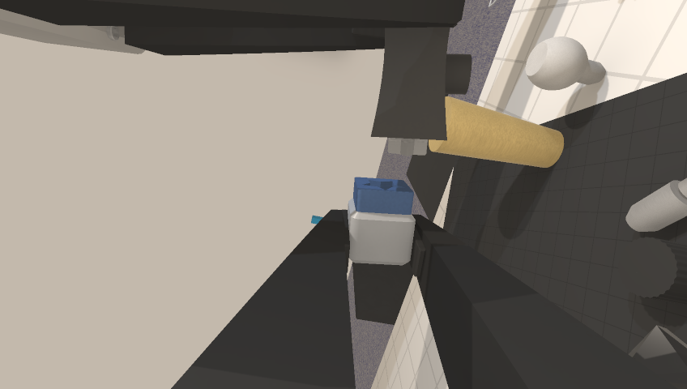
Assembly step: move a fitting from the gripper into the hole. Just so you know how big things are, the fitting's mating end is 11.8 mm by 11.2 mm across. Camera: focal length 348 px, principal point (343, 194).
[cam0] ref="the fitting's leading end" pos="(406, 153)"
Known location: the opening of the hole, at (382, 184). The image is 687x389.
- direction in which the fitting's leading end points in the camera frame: [-0.03, 0.96, 0.27]
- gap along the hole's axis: 10.7 mm
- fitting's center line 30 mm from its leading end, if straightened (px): (419, 51)
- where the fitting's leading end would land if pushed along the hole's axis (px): (402, 186)
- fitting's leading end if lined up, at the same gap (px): (385, 151)
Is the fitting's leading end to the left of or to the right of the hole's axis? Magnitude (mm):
right, 6.6 mm
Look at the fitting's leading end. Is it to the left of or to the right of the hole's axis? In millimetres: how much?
right, 6.6 mm
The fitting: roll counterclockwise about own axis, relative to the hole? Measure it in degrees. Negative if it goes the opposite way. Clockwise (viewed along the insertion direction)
-12
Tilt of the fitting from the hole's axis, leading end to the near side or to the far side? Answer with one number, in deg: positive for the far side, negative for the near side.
1
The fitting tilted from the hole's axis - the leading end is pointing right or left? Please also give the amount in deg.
right, 2°
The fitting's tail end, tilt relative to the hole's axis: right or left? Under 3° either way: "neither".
neither
